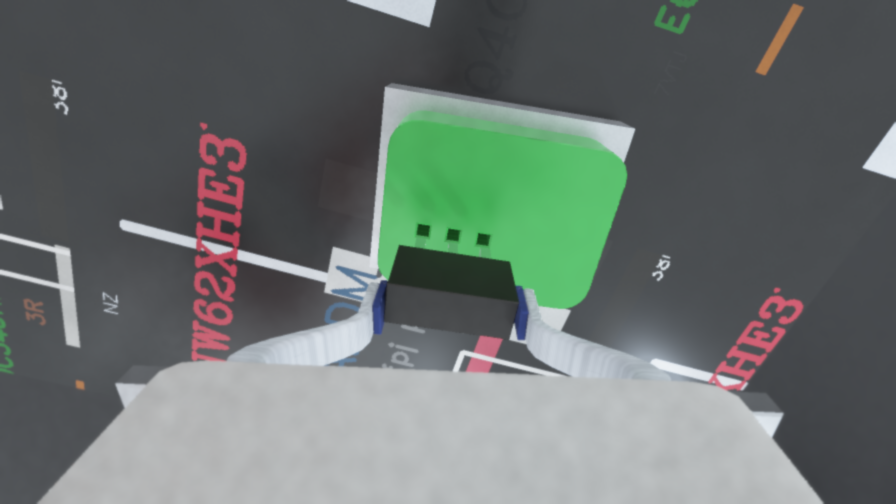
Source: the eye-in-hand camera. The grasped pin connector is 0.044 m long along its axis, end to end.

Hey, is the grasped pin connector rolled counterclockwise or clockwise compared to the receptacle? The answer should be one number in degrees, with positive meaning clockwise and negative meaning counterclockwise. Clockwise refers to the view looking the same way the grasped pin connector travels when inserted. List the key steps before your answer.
Across its tip, its midline runs from (415, 241) to (489, 252)
Matched to the receptacle, that would run from (415, 241) to (489, 252)
So it's rolled about 0°
=> 0

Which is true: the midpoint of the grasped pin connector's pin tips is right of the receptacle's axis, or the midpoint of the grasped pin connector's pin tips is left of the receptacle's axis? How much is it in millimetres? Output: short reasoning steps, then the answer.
Tip at (452, 247), receptacle at (453, 235)
Gap along the axis ≈ 9.7 mm
Pushed straight in, it lands at (453, 236)
Its miss has a component of 0.2 px left
Scale that way ≈ 2.55 px/mm
Offset = 0.2 / 2.55 = 0.1 mm
=> left, 0.1 mm

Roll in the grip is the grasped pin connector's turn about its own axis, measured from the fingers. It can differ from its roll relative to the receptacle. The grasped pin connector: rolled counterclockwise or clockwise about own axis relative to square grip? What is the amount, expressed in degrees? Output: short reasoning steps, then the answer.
Across its tip, its midline runs from (415, 241) to (489, 252)
Square in the fingers, that would run from (415, 245) to (489, 248)
So it's rolled about 7° clockwise
=> clockwise, 7°

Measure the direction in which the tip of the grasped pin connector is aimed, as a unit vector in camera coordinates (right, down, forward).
[0.03, -0.43, 0.90]

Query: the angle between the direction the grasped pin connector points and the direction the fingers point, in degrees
0°

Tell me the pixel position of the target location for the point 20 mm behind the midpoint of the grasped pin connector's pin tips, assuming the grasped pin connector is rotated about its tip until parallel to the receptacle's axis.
(451, 272)
